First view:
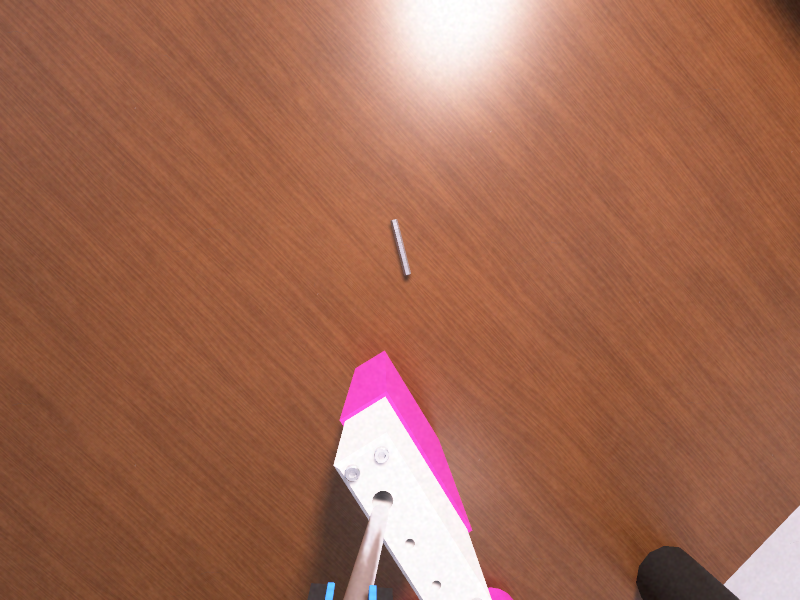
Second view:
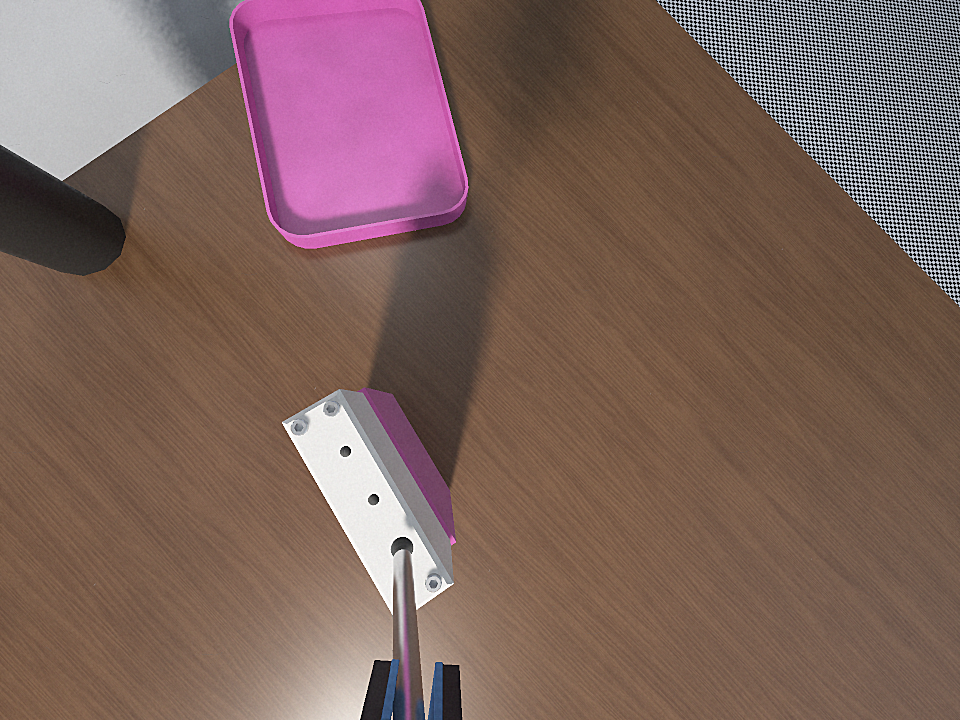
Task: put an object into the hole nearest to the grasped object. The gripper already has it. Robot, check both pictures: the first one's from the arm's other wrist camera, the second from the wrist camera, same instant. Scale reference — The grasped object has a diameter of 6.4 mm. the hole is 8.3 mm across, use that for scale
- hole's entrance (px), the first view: (382, 501)
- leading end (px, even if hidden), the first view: (380, 512)
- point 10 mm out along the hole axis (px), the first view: (382, 518)
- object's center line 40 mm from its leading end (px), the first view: (361, 585)
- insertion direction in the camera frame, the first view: [-0.09, -0.04, 1.00]
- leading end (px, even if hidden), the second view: (402, 557)
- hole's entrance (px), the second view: (402, 548)
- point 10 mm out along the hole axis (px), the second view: (399, 559)
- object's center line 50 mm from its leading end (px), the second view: (407, 690)
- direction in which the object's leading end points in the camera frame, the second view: [-0.23, -0.06, 0.97]
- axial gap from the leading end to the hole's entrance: 7.5 mm
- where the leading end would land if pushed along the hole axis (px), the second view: (404, 549)
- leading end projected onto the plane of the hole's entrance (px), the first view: (380, 500)
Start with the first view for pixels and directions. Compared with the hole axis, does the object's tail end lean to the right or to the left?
left
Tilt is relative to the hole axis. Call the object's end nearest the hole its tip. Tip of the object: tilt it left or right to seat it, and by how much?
Left by 6.9°
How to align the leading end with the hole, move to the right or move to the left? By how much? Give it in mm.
right, 0.9 mm
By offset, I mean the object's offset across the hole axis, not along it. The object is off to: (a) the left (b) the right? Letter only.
a
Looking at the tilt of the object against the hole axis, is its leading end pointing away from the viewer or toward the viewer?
away
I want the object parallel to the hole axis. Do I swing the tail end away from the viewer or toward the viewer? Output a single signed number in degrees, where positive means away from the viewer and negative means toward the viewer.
10.4
